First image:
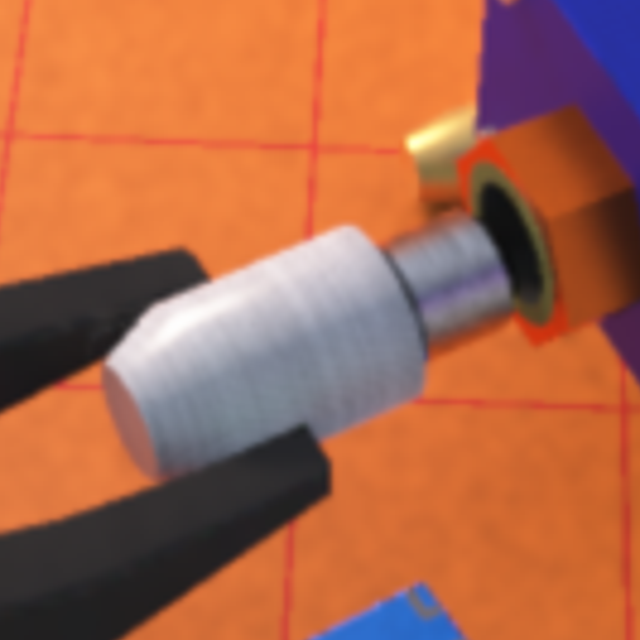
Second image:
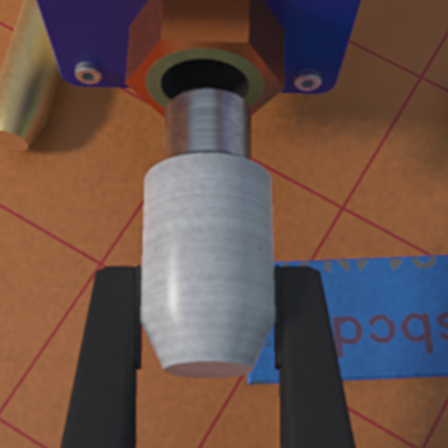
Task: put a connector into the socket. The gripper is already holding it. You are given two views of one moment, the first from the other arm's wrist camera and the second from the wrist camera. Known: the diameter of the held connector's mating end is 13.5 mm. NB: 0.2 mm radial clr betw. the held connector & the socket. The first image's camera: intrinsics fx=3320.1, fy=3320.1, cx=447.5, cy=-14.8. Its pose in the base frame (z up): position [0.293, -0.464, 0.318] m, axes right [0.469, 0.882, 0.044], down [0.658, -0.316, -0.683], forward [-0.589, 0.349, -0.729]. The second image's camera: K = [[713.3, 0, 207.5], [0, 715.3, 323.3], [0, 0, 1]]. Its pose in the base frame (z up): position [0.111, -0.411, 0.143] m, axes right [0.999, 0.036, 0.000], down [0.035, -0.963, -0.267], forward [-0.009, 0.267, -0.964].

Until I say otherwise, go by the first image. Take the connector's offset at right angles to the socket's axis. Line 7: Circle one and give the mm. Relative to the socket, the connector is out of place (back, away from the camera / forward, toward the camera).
Back, away from the camera, 0.7 mm
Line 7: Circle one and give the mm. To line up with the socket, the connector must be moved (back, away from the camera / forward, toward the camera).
Forward, toward the camera, 0.7 mm
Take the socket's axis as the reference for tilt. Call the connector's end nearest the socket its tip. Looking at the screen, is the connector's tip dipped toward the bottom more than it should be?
No
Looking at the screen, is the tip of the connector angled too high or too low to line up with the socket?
Too high
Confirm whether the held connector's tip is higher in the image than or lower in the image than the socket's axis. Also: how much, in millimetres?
1.2 mm lower
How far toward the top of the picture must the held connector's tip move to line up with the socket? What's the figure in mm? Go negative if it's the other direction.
1.2
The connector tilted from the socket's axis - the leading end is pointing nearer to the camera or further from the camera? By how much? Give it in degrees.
0.8 degrees further
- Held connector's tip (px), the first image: (495, 261)
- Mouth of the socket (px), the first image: (511, 243)
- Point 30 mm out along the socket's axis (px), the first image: (252, 344)
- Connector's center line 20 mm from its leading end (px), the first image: (328, 335)
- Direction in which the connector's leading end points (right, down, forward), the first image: [0.86, -0.35, 0.36]
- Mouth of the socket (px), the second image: (204, 86)
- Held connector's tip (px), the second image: (208, 102)
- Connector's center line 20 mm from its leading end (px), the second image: (208, 220)
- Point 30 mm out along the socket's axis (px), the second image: (197, 267)
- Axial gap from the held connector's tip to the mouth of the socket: 2.1 mm
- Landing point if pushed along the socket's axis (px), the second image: (208, 90)
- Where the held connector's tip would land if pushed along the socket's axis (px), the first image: (513, 255)
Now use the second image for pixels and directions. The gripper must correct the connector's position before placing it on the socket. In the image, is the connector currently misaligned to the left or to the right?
To the right
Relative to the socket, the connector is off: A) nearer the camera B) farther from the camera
B
